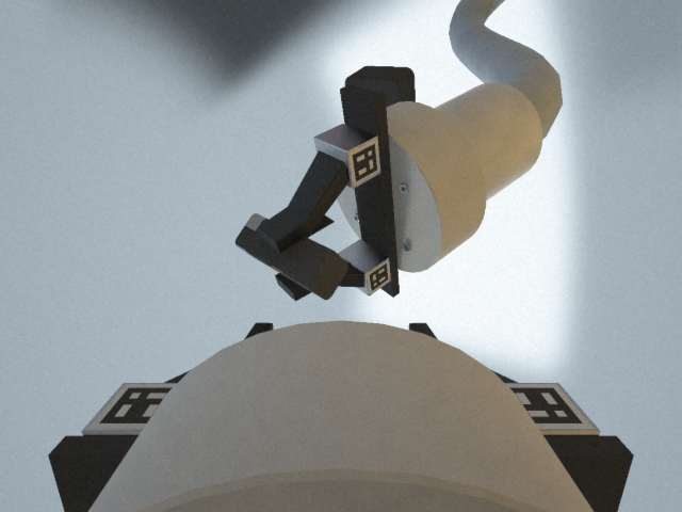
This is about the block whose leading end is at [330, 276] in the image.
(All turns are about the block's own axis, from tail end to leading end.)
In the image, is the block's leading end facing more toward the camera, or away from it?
Toward
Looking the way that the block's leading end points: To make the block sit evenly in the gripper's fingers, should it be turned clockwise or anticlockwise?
Anticlockwise
